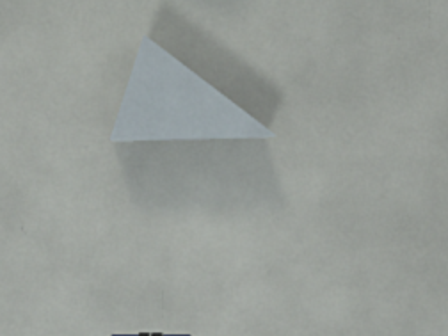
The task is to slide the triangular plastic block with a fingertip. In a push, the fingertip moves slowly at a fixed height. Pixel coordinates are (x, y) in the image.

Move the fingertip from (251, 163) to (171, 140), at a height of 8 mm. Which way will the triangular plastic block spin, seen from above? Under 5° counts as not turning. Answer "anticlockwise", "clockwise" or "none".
none
